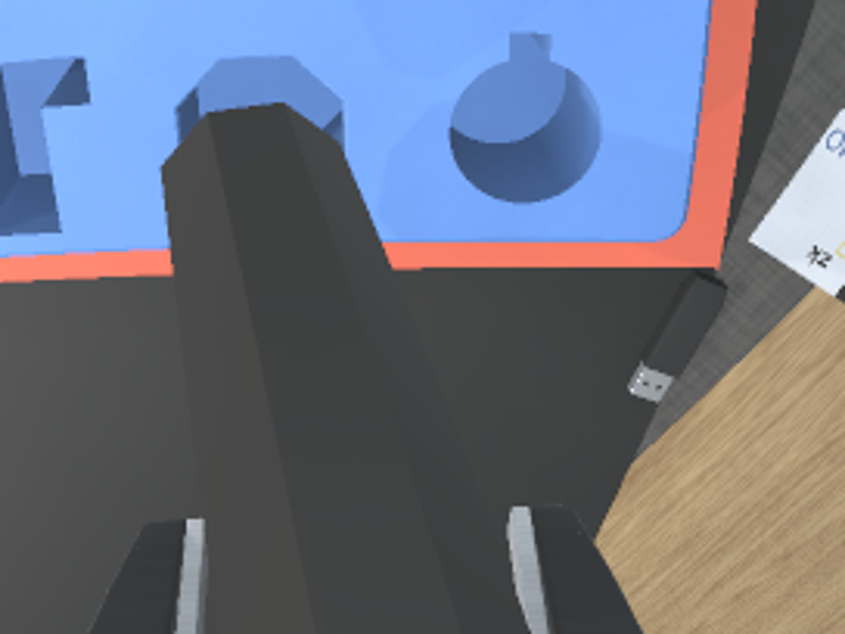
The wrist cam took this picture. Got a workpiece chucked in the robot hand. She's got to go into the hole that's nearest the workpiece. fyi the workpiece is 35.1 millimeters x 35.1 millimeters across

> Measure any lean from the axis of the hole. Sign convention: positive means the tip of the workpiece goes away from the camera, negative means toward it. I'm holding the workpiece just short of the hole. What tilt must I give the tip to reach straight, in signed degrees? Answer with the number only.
5.2

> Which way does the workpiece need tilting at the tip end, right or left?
Right

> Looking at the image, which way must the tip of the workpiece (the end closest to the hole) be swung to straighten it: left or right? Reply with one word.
right
